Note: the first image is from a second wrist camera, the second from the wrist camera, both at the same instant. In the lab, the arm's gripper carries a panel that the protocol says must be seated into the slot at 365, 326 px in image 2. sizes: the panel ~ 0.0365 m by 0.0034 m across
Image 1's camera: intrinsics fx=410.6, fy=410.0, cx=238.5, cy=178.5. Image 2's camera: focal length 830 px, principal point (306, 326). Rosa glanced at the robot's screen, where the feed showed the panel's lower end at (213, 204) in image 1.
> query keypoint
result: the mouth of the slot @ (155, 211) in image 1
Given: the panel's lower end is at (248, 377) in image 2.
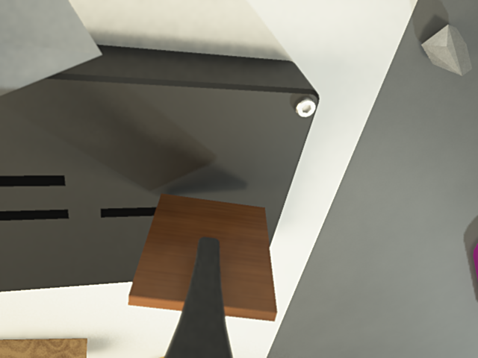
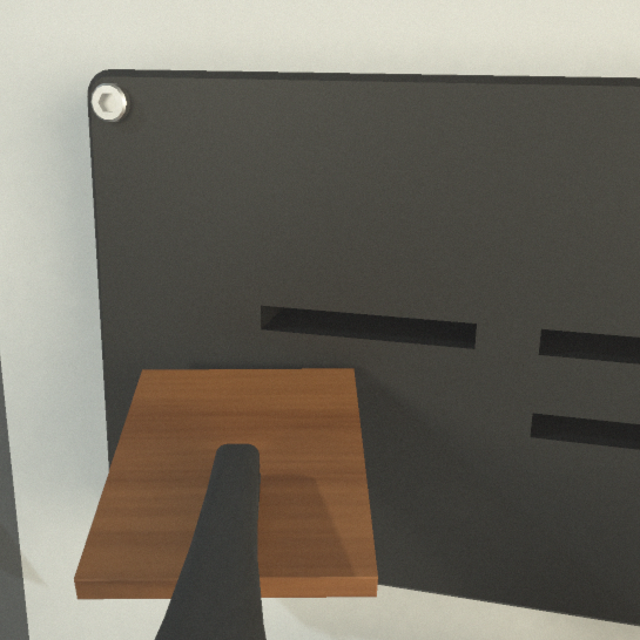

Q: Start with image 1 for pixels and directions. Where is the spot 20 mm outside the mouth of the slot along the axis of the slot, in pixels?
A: (159, 254)

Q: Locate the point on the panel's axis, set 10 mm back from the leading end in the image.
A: (211, 220)

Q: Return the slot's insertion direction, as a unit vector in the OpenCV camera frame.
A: [-0.23, -0.64, 0.74]

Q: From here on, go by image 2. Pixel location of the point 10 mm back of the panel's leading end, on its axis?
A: (245, 408)

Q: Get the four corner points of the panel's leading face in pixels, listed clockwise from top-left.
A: (142, 369), (353, 368), (353, 384), (144, 385)

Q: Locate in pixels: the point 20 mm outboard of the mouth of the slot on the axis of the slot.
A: (341, 363)

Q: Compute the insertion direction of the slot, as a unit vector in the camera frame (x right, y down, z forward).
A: [0.25, -0.28, 0.93]

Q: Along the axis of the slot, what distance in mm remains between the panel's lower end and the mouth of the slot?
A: 6.5 mm

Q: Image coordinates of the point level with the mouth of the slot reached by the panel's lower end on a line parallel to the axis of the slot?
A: (259, 365)

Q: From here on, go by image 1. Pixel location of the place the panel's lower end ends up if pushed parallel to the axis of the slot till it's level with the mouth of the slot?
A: (209, 192)

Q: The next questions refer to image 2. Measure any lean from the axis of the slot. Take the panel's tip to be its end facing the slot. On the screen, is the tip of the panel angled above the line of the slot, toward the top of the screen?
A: Yes

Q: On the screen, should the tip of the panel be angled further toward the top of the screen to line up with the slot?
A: No

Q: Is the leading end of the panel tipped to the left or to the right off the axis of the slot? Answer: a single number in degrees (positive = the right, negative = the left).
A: -14

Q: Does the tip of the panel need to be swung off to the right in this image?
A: Yes.

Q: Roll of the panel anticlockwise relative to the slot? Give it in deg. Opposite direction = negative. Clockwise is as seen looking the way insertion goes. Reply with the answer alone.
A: 0

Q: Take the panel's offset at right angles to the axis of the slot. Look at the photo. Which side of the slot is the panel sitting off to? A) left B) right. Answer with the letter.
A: A

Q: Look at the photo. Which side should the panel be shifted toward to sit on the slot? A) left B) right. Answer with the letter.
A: B

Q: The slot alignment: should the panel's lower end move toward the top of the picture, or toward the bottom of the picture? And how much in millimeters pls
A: 8.6 mm up

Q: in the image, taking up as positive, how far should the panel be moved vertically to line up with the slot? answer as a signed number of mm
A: +8.6 mm

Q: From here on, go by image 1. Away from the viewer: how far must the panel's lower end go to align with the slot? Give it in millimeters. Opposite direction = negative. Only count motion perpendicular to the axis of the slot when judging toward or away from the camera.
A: 4.5

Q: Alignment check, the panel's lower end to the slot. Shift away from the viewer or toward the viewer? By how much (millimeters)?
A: 4.5 mm away

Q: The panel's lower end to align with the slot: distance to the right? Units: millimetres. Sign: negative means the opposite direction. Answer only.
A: -20.5
